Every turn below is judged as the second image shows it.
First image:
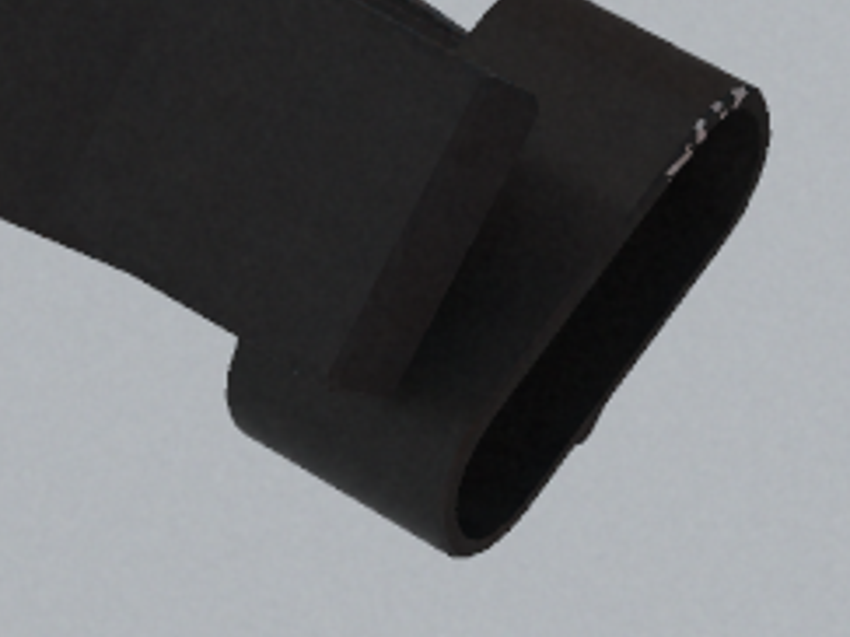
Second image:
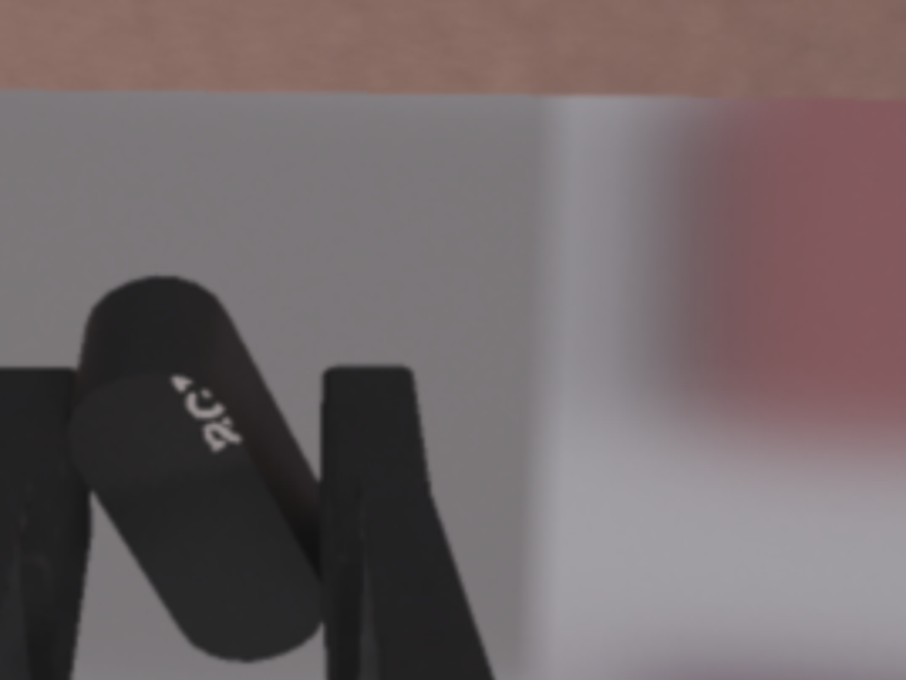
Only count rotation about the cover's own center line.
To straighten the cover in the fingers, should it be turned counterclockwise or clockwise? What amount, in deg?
23.8 deg clockwise
